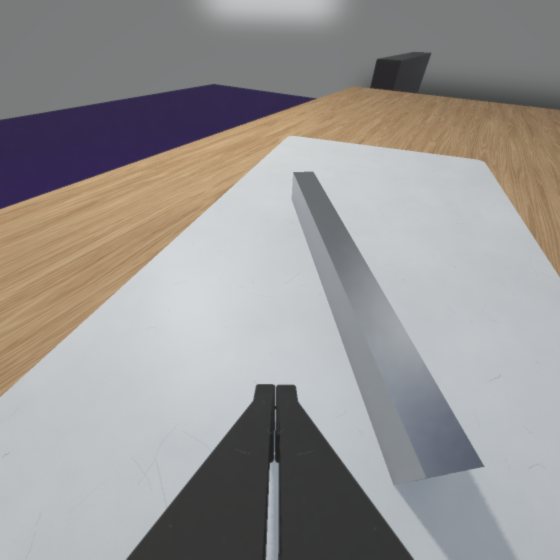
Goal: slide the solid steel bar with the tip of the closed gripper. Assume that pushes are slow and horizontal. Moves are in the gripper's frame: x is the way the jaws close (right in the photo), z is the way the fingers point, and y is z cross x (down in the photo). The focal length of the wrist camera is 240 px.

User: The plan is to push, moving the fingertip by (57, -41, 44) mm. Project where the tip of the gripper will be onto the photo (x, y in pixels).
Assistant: (364, 300)

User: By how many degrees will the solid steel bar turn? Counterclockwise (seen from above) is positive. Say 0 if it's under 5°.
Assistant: 13
